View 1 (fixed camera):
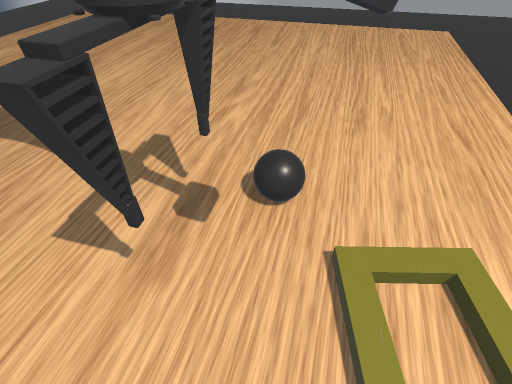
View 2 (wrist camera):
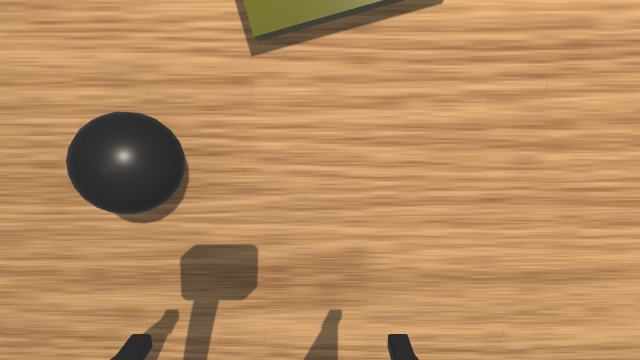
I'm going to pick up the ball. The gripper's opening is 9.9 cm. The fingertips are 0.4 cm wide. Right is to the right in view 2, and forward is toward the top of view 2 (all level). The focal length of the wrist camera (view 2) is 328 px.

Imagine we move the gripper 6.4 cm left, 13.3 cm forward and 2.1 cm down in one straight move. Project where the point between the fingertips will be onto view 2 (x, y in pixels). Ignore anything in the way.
(93, 1)

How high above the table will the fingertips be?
6.0 cm

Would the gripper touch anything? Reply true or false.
false

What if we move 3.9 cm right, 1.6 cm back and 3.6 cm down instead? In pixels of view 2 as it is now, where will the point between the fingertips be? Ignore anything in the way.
(352, 315)
